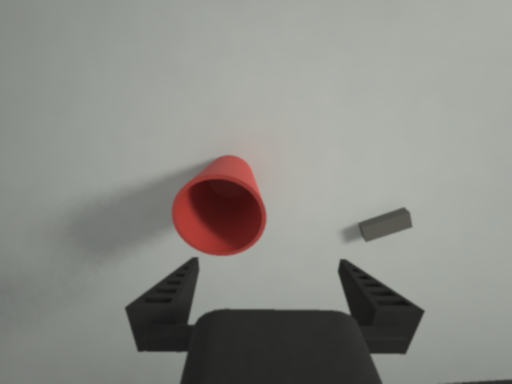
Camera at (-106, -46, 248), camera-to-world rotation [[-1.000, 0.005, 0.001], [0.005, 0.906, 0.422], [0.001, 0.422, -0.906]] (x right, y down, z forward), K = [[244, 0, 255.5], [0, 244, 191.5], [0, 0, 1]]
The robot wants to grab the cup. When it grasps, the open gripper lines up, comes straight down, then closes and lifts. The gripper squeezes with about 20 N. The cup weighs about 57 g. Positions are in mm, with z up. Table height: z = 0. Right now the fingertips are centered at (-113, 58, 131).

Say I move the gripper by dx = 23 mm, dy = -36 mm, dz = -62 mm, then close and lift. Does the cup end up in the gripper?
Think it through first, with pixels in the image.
Open fingertips: (181, 173) and (291, 175)
Their height above the table: 69 mm
Way in: clear.
The fingers overlap it by 16 mm from their tips.
They meet a corner or a slope.
That's too steep for friction to hold.
Answer: No
